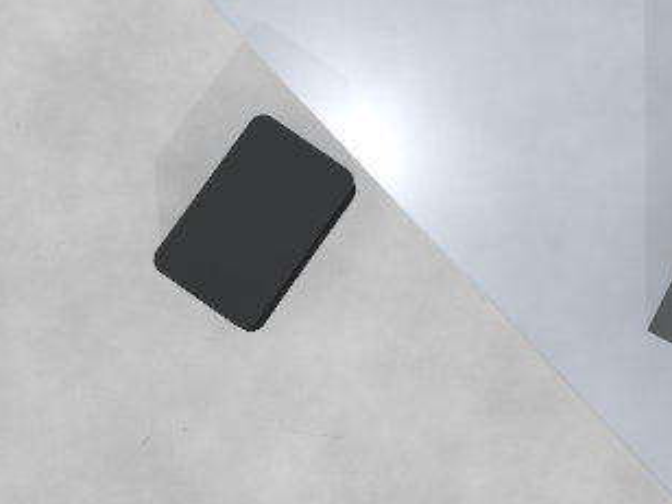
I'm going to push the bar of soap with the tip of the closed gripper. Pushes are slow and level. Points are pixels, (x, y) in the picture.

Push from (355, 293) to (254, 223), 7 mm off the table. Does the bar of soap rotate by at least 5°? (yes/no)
no
